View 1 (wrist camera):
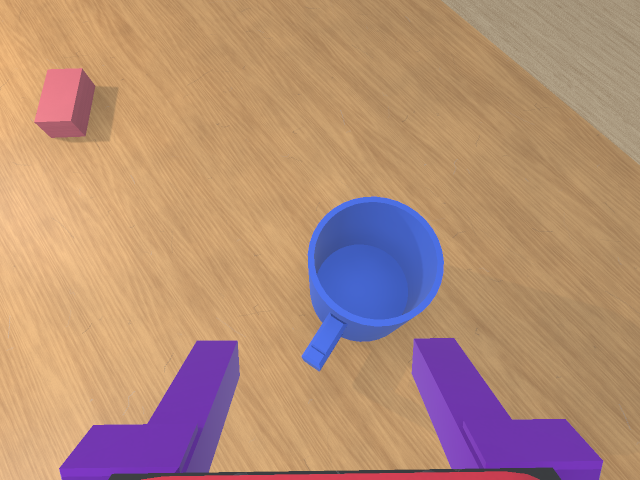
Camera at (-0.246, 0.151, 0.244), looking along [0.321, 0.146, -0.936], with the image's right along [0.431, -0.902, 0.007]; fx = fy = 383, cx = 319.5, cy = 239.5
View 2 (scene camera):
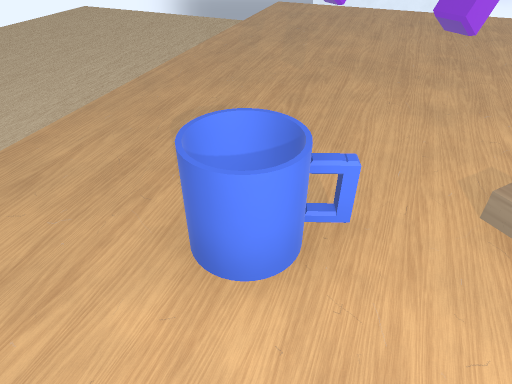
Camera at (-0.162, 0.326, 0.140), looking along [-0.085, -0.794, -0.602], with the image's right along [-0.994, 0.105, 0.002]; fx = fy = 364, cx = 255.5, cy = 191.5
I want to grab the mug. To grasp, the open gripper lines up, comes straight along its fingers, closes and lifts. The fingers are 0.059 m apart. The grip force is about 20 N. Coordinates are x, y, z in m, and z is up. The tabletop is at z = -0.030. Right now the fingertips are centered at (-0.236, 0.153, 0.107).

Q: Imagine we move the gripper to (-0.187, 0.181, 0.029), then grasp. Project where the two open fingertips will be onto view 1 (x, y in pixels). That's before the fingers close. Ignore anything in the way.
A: (264, 264) and (364, 263)

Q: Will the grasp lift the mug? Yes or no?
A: Yes

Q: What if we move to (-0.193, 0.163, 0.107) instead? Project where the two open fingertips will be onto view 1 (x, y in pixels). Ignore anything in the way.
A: (270, 237) and (424, 236)

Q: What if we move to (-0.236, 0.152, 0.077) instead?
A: (253, 361) and (395, 359)

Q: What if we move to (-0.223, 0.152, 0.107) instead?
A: (258, 320) and (425, 318)

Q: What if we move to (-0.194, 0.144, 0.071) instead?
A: (316, 284) and (443, 283)
